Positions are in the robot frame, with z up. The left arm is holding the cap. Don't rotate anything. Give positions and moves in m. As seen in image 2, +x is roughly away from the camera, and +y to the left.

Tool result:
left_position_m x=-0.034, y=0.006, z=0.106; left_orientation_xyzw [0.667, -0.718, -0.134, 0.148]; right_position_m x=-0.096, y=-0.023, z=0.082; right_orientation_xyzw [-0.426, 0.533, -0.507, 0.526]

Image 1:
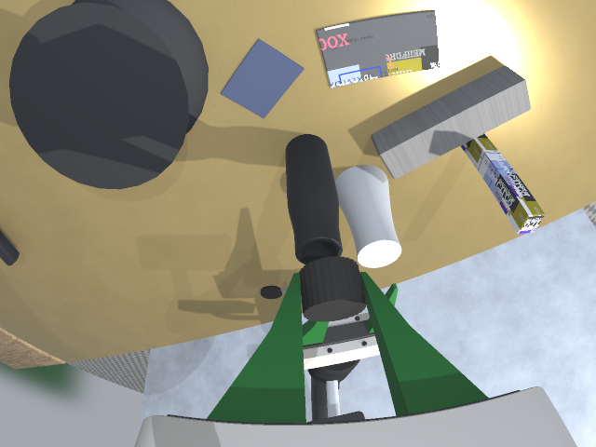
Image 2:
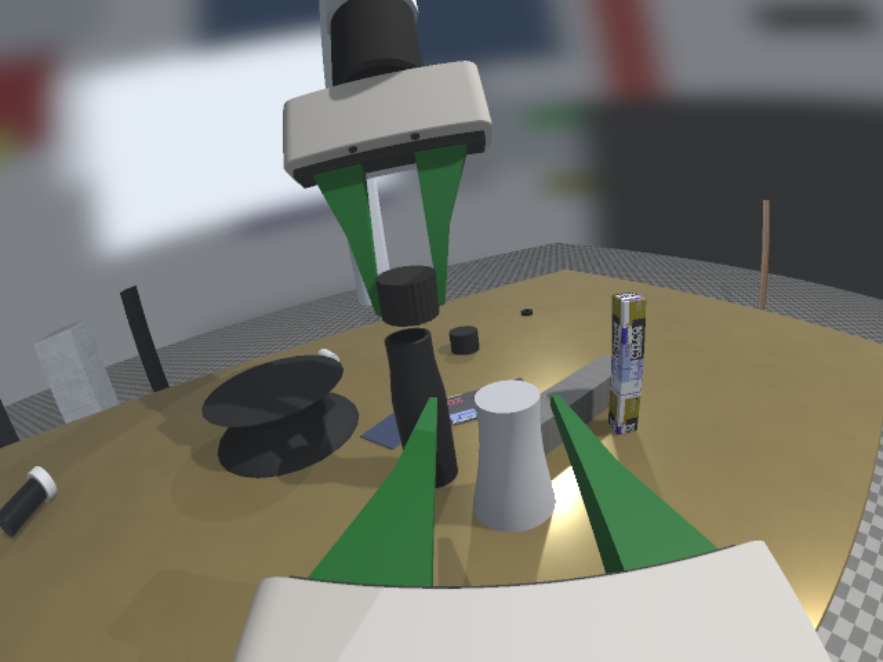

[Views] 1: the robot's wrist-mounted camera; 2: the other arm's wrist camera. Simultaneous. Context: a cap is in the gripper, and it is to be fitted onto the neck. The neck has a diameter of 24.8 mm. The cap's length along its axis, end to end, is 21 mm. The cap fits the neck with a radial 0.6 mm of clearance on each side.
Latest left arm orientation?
[0.667, -0.718, -0.134, 0.148]
